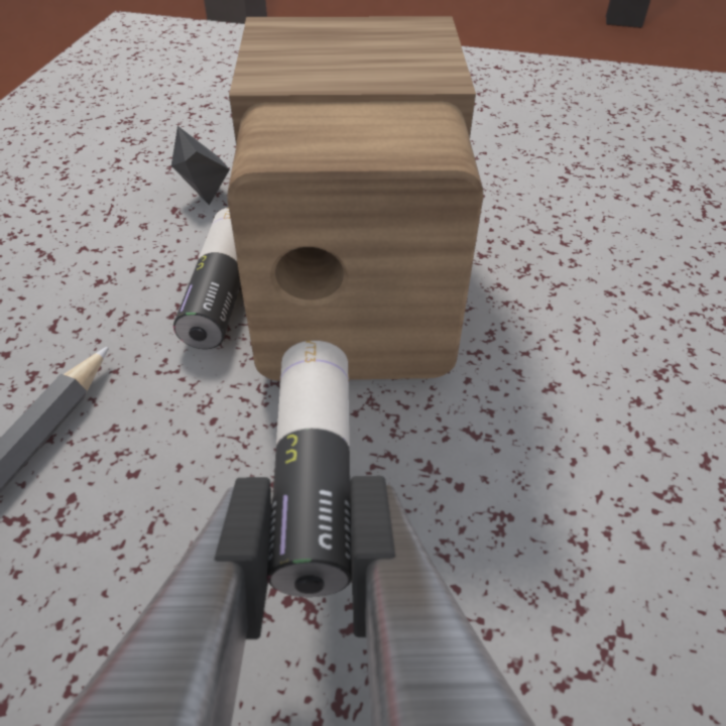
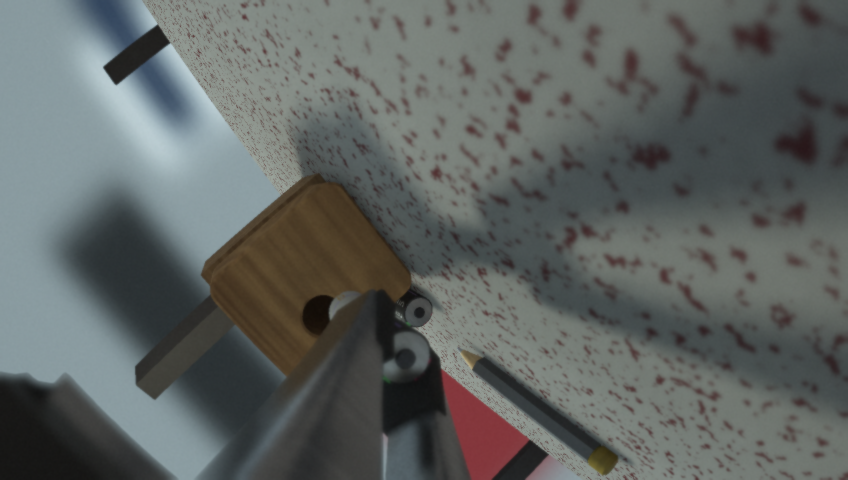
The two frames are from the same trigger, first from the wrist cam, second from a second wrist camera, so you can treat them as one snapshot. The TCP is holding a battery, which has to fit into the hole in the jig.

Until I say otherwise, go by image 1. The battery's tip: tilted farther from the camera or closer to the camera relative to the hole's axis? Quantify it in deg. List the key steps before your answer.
If it were straight, the battery would be seen about 47° from end-on
It's seen about 47° from end-on
Its rear end leans 47 - 47 = 0°
Answer: 0 degrees
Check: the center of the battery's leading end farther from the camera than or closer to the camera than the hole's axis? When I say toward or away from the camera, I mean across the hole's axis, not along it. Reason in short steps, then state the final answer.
Image 1: tip at (315,362), hole at (309,277)
Image 2: tip at (349,311), hole at (323,316)
Let g be the gap along the axis, d the offset away from image 1's camera, and s the offset to the right in image 1
s ≈ 1.8 mm
In image 1 it looks 18.3 mm out along the axis: 0.64 g + 0.77 d - 0.01 s = 18.3
In image 2 it looks 7.6 mm across the axis (right is positive): 1.0 d + 0.06 s = 7.6
Solving: g = 19.6 mm, d = 7.5 mm
Answer: Farther
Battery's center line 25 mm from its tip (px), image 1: (312,457)
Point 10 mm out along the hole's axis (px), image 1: (308,306)
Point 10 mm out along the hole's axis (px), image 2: (329,322)
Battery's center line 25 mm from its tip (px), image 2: (372,331)
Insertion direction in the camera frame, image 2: [-0.40, -0.08, 0.91]
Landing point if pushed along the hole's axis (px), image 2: (336,299)
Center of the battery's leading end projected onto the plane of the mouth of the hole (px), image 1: (316,302)
